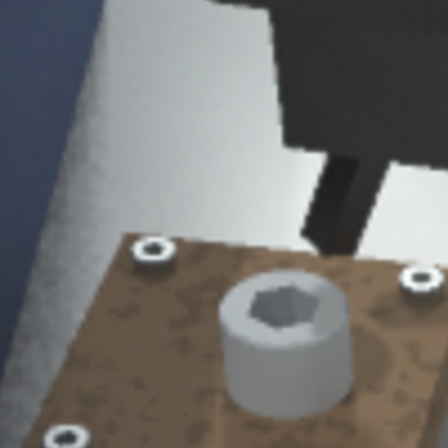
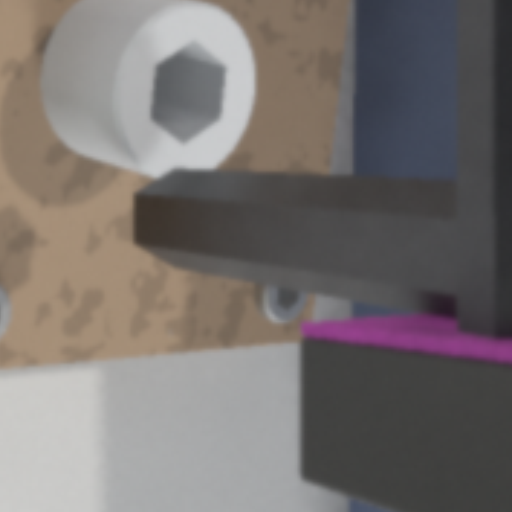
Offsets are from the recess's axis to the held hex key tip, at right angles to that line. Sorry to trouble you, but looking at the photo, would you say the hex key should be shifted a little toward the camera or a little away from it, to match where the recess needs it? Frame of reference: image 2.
away
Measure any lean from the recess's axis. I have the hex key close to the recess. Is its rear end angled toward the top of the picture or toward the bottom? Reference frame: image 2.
Top
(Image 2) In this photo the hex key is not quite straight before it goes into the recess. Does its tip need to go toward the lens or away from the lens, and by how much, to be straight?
Toward the lens, 21°
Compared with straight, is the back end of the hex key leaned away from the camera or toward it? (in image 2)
Toward the camera
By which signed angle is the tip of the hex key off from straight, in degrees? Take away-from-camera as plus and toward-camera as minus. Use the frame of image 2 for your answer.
+21°
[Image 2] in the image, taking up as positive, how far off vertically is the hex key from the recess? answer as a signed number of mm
-10.3 mm
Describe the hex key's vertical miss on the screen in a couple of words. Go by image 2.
Too far down
